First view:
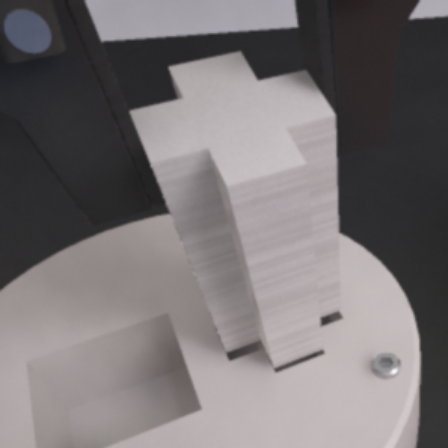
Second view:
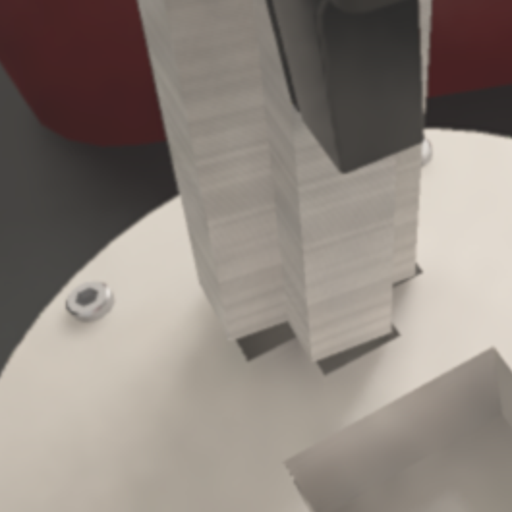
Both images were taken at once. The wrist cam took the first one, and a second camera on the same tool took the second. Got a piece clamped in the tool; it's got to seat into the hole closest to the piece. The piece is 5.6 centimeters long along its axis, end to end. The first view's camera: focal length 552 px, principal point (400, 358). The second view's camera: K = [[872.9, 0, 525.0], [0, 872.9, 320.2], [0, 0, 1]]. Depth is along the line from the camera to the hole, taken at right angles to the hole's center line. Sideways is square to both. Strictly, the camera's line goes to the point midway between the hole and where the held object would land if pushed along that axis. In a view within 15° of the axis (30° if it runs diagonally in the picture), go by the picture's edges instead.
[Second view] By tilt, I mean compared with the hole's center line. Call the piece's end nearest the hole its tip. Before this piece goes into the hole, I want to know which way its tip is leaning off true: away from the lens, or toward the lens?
Toward the lens
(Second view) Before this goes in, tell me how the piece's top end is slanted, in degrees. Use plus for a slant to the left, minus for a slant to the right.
-12°
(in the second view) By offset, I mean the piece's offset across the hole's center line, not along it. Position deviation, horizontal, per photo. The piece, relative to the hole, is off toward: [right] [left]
Left
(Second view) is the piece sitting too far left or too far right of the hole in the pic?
too far left
